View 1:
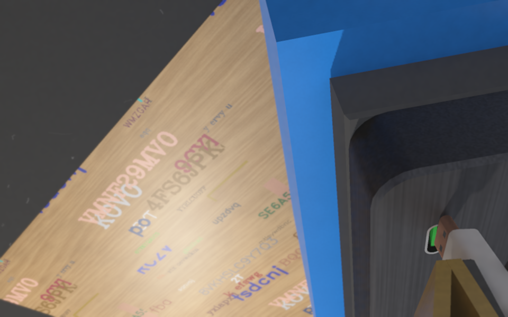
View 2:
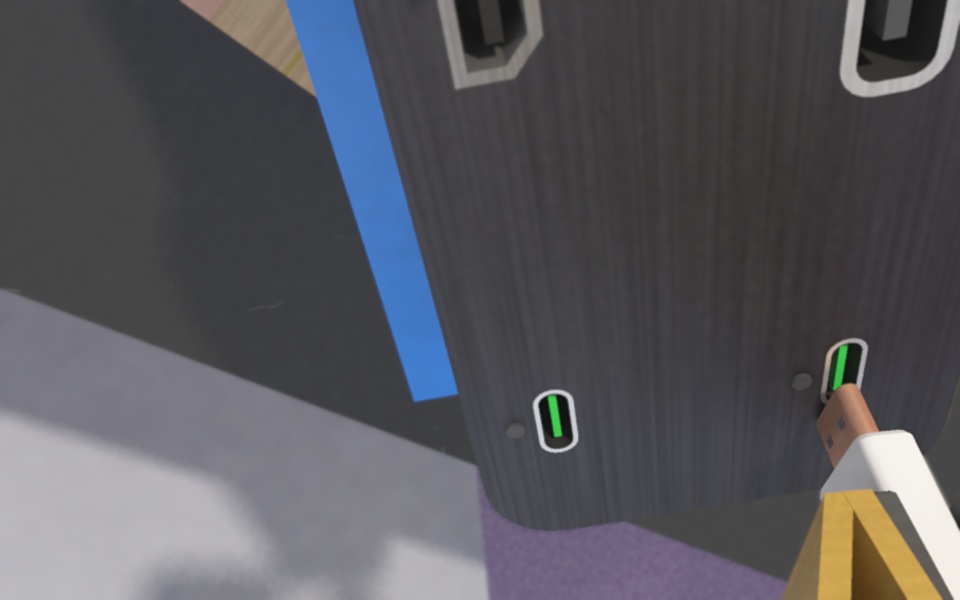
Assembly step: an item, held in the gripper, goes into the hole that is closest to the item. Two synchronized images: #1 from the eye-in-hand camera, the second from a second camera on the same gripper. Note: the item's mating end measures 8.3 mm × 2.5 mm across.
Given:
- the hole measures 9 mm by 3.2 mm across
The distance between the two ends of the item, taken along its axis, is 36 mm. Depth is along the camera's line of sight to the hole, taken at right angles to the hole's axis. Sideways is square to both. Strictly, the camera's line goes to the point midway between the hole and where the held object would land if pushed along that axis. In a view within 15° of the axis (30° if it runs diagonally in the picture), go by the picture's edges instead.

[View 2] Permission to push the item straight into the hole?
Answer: No. Swing the item's back end 4° right and 9° to the near side, pivoting on its tip. Twist it 9° counterclockwise, as seen from its back end. Shift the item 2.2 mm right and 3.2 mm to the near side. Then push it straight in.

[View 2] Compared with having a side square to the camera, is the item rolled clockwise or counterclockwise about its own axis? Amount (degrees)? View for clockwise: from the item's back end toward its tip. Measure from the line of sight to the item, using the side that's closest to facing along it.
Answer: Clockwise, 29°

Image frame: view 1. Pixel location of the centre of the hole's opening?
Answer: (435, 239)

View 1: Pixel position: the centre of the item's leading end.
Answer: (442, 230)

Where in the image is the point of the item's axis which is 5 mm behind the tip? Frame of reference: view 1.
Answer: (452, 246)

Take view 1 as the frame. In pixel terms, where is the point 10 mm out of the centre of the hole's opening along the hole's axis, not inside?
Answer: (454, 279)

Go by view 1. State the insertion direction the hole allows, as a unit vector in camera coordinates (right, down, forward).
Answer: [-0.08, -0.65, 0.76]

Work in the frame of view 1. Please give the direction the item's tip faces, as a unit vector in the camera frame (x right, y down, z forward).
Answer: [-0.05, -0.51, 0.86]

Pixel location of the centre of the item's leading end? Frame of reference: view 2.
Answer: (835, 404)

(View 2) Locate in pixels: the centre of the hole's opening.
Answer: (843, 373)

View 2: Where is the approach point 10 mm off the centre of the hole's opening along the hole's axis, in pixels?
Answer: (885, 449)

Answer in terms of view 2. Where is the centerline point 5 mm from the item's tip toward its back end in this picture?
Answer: (853, 446)

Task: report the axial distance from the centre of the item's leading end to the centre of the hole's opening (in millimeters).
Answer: 0.8 mm

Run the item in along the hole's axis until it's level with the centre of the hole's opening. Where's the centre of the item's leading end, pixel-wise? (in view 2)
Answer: (832, 398)

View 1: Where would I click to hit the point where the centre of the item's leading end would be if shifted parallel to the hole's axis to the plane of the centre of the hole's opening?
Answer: (440, 227)

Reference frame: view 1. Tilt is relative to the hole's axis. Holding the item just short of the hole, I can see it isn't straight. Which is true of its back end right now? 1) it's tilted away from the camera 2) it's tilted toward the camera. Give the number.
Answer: 2

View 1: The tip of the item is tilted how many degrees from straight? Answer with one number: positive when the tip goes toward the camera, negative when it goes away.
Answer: -9°
